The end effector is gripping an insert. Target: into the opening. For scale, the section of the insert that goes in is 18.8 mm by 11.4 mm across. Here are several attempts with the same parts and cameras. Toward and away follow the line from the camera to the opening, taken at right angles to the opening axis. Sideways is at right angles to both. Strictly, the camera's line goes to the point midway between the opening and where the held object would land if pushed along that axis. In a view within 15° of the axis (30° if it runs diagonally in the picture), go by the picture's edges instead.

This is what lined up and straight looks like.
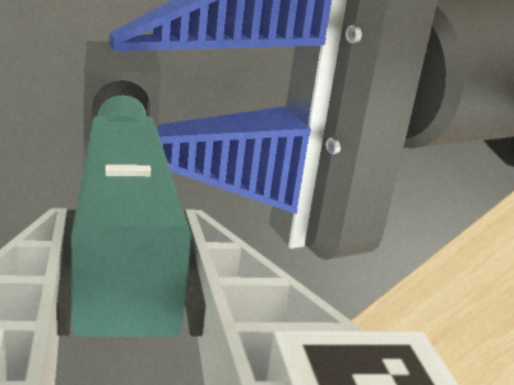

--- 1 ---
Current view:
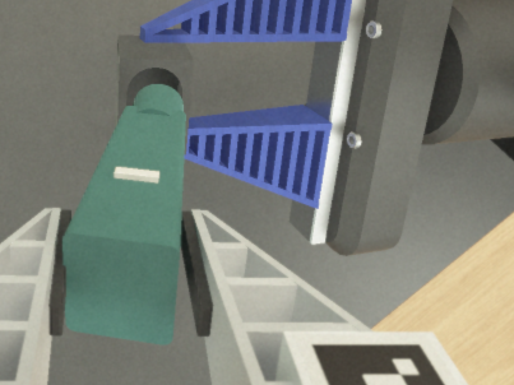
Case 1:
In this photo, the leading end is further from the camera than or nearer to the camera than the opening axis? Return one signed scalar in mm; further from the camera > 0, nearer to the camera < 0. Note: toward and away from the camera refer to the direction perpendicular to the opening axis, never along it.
-2.0
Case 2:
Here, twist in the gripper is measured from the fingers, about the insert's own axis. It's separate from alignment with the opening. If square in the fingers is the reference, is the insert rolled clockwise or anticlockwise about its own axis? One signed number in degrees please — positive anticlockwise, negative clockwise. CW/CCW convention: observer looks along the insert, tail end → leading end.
1

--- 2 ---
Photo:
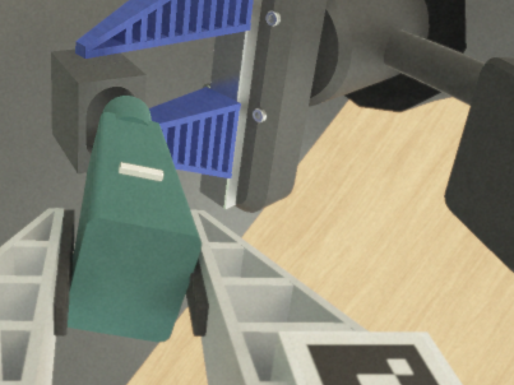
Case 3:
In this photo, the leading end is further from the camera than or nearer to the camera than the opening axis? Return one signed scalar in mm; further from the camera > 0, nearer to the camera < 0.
-5.1
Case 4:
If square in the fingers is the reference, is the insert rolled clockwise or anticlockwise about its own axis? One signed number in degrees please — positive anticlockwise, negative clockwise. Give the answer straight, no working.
-12
